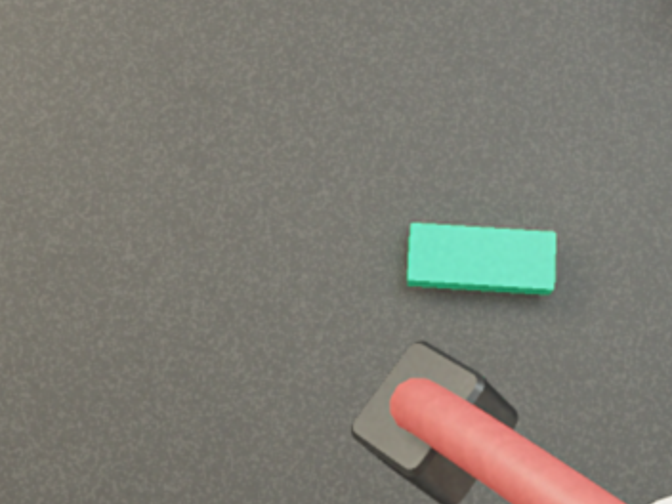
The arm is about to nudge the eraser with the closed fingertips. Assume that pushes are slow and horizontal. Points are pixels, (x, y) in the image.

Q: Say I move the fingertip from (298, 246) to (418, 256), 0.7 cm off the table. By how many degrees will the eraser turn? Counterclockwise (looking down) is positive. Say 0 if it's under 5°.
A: 0
